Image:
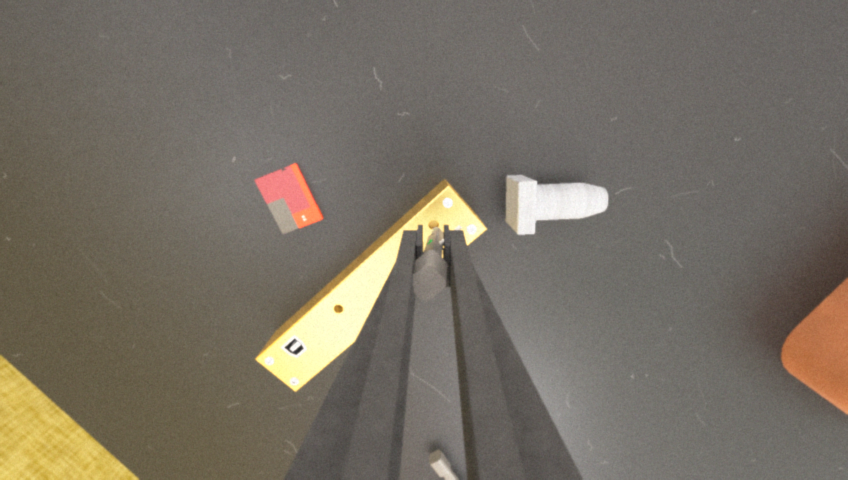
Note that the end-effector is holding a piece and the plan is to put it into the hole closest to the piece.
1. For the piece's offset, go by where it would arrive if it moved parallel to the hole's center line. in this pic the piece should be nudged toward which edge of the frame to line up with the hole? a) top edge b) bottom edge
b

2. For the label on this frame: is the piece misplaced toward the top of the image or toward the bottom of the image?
Top

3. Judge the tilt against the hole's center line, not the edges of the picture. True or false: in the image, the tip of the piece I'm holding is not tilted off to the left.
True

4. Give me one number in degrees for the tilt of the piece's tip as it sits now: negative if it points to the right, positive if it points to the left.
-6°

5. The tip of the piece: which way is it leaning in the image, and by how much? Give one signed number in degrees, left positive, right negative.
-6°
